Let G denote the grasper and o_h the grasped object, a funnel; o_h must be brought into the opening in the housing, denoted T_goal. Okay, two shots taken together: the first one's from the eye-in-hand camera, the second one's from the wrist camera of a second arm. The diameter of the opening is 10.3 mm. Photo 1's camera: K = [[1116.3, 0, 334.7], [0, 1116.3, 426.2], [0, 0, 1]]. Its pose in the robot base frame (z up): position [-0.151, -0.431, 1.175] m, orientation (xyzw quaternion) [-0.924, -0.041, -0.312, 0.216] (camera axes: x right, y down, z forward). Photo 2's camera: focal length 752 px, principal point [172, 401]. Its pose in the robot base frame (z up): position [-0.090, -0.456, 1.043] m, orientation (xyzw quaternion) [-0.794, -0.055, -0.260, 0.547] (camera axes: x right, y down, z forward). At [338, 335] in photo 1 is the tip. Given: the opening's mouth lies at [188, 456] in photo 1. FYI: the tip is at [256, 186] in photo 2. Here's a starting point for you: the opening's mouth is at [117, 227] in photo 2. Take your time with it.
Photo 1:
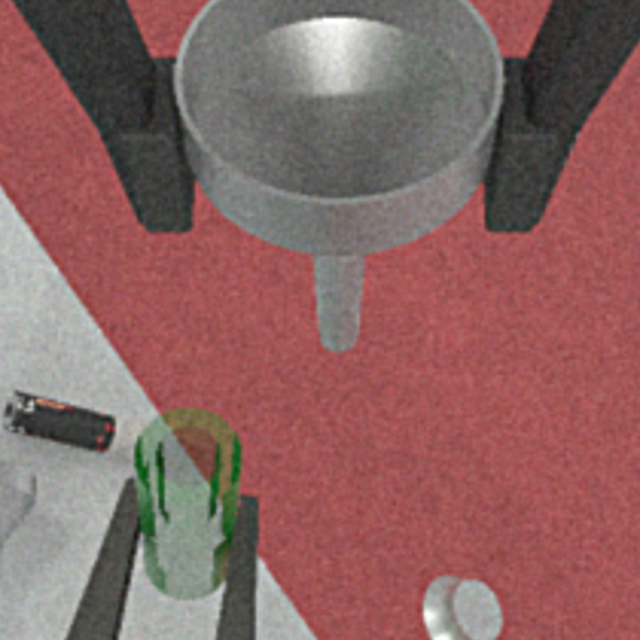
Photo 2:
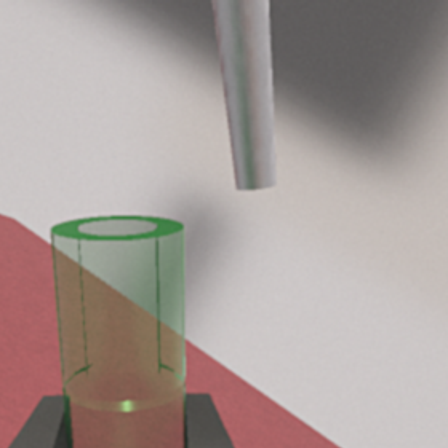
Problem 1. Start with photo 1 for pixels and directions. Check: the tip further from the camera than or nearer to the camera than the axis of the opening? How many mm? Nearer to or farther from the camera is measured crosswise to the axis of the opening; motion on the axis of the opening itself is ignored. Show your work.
Photo 1: tip at [338, 335], opening at [188, 456]
Photo 2: tip at [256, 186], opening at [117, 227]
Let g be the gap along the axis, d the offset away from photo 1's camera, and s the offset to the right in photo 1
s ≈ 21.5 mm
In photo 1 it looks 20.5 mm out along the axis: 0.41 g + 0.9 d - 0.14 s = 20.5
In photo 2 it looks 5.8 mm out along the axis: 0.98 g + 0.19 d - 0.01 s = 5.8
Solving: g = 1.2 mm, d = 25.6 mm
Answer: Further, 25.6 mm

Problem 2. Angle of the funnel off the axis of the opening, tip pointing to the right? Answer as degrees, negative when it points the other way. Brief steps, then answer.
Tip at [338, 335]
50 mm back along its center line: [339, 137]
If it were straight, that would be at [386, 140]
The difference has a component of 47.7 px to the left
At about 7.76 px/mm, that's 47.7 / 7.76 = 6.1 mm
Its rear end leans asin(6.1 / 50) = 7° that way, so its tip points to the right
Answer: +7

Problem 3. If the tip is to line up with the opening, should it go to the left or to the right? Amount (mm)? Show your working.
Tip at [338, 335], opening at [188, 456]
Gap along the axis ≈ 1.2 mm
Pushed straight in, it lands at [338, 338]
Its miss has a component of 131.2 px to the right
Scale that way ≈ 6.1 px/mm
Offset = 131.2 / 6.1 = 21.5 mm
Answer: Left, 21.5 mm
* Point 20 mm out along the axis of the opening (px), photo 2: [110, 56]
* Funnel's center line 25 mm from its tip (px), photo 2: [241, 12]
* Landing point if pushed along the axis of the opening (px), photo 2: [256, 194]

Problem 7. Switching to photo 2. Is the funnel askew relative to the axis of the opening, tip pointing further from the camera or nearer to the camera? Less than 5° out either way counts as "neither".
neither

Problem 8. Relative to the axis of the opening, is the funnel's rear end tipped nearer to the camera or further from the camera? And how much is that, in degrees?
Nearer, 1°
